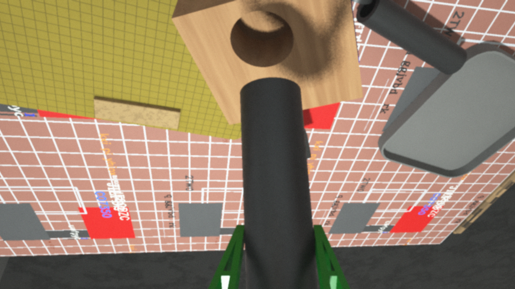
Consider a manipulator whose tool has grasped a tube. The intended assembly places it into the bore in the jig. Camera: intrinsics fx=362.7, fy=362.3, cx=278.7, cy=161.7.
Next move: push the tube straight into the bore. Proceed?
Not yet. Tilt the tube's rear end 5 degrees left and 21 degrees to the near side, pivoting on its tip. Move the tube 4.8 mm left and 2.6 mm to the near side. Then slide it straight in.
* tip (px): [270, 93]
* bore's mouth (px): [262, 40]
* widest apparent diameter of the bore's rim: 64 px
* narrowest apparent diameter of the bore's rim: 56 px
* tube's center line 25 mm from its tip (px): [273, 145]
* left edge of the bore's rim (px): [230, 39]
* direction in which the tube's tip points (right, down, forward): [-0.06, -0.95, 0.30]
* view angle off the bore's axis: 33 degrees
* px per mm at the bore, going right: 2.0
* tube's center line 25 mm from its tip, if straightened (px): [269, 134]
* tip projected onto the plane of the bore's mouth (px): [271, 45]
